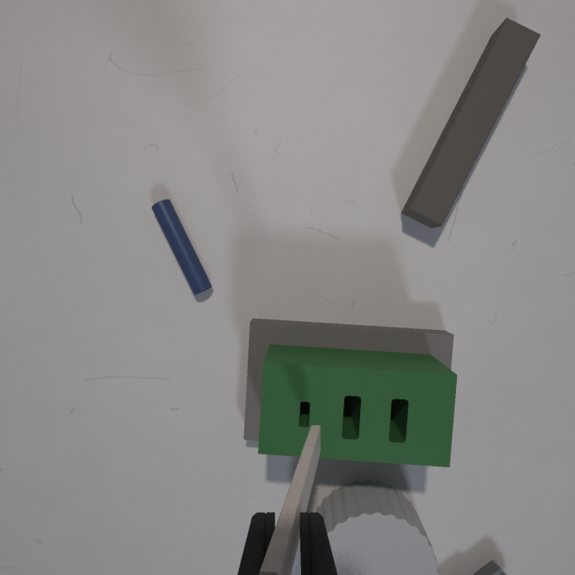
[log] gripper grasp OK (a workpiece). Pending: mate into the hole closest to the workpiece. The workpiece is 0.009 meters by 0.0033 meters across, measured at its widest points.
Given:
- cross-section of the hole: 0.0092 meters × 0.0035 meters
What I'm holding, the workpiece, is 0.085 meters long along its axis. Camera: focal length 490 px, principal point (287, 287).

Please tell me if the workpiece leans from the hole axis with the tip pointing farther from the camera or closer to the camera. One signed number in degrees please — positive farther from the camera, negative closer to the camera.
3.7
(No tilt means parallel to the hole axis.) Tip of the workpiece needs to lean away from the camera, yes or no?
No
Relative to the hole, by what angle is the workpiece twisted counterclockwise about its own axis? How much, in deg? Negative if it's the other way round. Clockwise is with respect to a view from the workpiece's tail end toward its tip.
3.4
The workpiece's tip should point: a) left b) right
a
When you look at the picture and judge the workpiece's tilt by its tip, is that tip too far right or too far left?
The tip is too far right.
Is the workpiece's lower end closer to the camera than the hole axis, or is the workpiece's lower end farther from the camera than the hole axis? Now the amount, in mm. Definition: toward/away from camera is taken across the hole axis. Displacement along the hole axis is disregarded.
Farther, 4.3 mm
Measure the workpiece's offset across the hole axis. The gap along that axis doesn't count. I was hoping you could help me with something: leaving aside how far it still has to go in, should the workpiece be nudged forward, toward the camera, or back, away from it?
forward
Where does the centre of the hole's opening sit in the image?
(304, 414)
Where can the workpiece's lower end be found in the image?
(315, 438)
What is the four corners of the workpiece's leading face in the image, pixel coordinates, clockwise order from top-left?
(310, 424), (320, 425), (320, 452), (310, 451)
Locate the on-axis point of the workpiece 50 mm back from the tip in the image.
(296, 505)
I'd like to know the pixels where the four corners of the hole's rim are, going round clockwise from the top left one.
(300, 401), (310, 402), (308, 427), (298, 426)
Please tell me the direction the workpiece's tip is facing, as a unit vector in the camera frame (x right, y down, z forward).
[0.15, 0.00, 0.99]
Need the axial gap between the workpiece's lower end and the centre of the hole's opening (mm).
12.3 mm
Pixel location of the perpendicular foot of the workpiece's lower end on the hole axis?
(304, 426)
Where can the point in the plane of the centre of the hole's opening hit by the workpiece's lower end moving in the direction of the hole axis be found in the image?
(314, 425)
